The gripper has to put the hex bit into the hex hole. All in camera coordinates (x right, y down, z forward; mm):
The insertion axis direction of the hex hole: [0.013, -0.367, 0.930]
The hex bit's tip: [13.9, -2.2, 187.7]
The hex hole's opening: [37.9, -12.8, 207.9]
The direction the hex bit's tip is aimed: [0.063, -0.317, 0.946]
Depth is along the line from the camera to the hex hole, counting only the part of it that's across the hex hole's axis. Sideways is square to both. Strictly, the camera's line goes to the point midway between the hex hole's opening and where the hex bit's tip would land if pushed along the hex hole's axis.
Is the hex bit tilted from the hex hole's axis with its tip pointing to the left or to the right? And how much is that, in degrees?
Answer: 2° right
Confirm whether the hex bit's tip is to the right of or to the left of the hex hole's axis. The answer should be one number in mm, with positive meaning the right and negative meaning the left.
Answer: -23.2
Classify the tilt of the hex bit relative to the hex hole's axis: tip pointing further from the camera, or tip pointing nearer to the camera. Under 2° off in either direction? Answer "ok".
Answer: further
